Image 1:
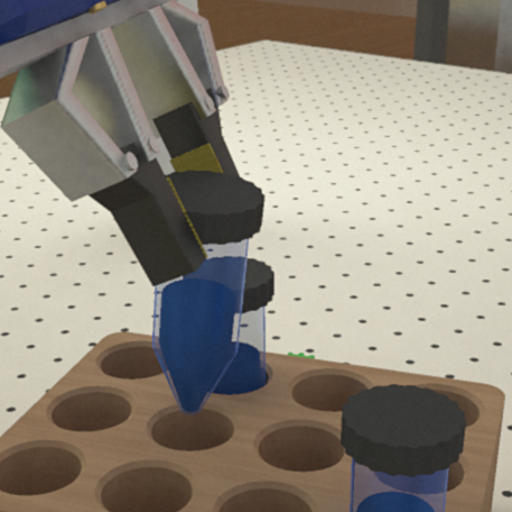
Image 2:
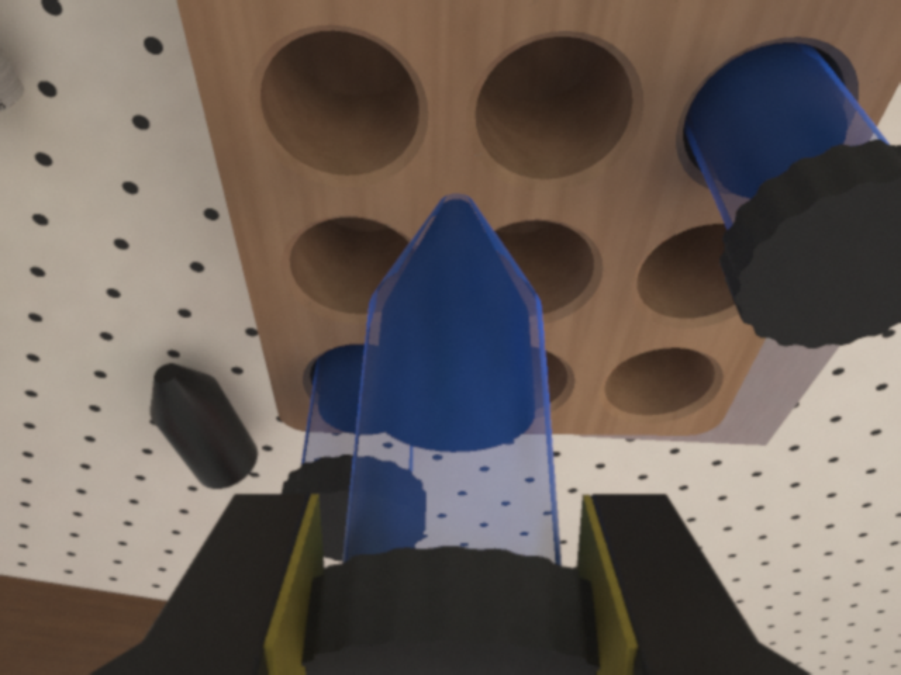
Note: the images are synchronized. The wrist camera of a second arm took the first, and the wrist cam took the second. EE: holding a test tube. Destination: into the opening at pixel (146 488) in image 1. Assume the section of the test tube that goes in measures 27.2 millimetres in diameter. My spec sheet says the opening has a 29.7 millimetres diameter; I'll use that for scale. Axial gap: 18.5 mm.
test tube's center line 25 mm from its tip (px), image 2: (455, 319)

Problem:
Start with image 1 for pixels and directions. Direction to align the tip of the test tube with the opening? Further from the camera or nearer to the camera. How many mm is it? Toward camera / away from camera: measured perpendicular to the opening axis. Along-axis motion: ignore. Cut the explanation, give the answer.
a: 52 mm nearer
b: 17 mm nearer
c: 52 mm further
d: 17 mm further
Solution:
b

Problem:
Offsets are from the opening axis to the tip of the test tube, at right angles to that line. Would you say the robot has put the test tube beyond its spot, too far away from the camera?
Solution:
Yes
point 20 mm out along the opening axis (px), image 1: (142, 435)
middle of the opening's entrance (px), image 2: (339, 113)

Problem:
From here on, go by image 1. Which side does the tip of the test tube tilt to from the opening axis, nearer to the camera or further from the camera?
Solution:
further

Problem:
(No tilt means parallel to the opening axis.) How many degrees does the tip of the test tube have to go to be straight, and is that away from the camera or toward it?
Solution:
4.0°, toward the camera
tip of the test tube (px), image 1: (190, 409)
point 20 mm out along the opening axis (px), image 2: (328, 175)
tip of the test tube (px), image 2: (456, 207)
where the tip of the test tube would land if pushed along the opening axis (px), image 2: (454, 149)
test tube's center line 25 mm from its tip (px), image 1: (195, 343)
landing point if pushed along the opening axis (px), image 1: (192, 456)
